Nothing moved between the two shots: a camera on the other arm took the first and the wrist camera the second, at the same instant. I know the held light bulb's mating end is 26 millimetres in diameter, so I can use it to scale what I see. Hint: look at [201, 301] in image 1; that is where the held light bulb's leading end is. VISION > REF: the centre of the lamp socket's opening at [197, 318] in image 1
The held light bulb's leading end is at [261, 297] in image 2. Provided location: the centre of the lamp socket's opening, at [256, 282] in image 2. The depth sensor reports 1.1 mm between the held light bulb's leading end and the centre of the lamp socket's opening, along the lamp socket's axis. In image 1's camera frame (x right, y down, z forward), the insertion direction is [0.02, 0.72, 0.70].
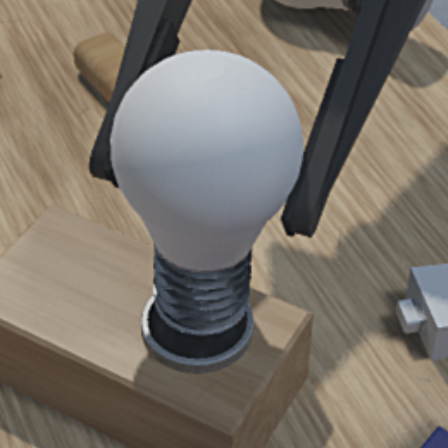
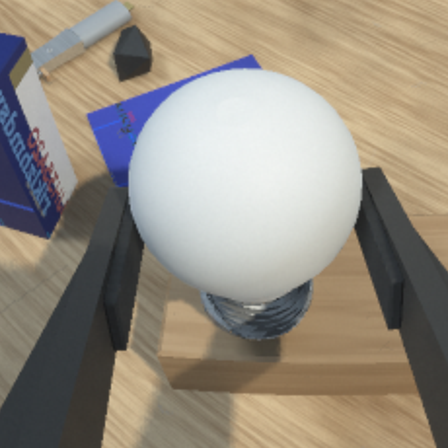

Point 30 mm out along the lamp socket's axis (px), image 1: [195, 240]
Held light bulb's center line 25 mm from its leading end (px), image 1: [203, 235]
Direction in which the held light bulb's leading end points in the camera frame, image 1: [-0.02, 0.72, 0.69]
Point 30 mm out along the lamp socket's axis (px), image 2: [251, 224]
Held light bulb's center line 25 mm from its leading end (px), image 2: [255, 253]
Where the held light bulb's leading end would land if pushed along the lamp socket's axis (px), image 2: [261, 299]
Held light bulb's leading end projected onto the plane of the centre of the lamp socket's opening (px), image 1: [201, 304]

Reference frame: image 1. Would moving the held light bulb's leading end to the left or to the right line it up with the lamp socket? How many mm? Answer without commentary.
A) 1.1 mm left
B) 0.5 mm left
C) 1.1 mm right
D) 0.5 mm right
A

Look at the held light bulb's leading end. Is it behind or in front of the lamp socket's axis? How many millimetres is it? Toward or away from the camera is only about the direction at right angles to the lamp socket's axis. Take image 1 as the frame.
5.1 mm behind

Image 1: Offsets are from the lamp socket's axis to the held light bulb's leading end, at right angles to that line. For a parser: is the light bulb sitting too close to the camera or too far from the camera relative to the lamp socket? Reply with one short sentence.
It is too far from the camera.

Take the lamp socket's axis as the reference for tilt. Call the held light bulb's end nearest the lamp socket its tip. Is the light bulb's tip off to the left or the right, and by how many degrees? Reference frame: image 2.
The right, 2°
